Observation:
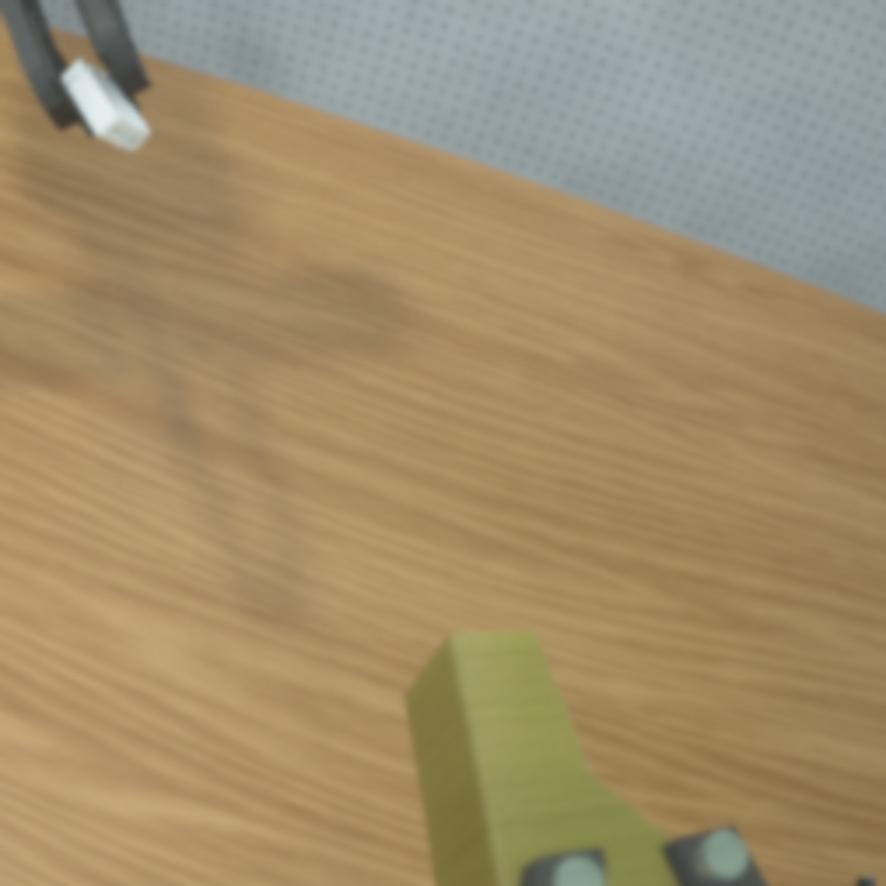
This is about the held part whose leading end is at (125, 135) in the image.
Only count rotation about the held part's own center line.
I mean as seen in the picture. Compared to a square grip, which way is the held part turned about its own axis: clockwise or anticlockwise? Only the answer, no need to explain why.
Anticlockwise
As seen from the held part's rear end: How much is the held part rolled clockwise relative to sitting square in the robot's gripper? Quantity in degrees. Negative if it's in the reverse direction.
17
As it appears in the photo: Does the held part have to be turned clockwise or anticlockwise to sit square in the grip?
Clockwise
